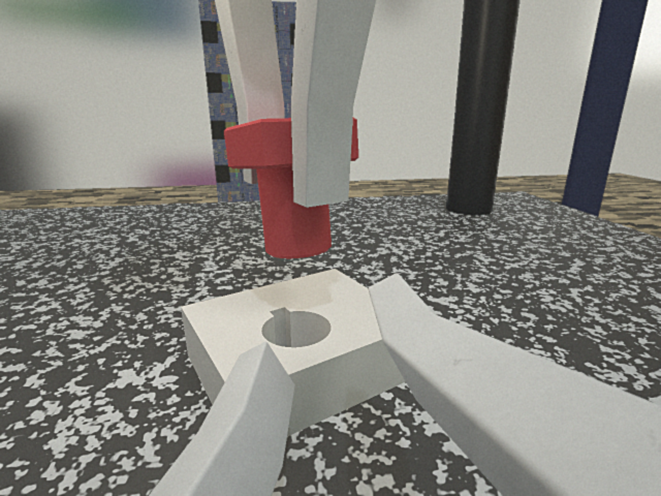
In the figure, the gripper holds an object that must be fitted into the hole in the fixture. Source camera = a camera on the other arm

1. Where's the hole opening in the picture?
(296, 327)
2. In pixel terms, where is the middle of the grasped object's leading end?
(299, 250)
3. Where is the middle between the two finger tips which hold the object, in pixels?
(290, 189)
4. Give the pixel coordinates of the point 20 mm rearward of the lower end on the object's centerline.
(294, 194)
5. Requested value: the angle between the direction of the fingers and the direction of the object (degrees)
7 degrees
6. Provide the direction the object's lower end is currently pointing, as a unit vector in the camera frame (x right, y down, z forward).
[0.07, 0.97, 0.24]
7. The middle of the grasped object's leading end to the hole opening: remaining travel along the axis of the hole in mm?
23 mm
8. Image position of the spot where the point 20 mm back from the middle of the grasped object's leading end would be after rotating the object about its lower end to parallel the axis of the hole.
(297, 195)
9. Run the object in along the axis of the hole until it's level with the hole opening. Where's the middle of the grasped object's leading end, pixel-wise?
(300, 308)
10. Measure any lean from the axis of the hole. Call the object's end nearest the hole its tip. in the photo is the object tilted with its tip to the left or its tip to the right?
right
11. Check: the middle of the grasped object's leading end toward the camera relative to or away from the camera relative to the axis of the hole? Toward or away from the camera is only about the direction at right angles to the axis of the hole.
Away
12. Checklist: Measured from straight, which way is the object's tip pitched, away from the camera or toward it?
The tip is pitched 6° toward the camera.
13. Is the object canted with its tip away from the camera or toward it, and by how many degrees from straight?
Tip toward the camera, 6°
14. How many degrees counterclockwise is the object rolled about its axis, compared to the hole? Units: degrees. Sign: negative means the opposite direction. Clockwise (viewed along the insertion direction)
0
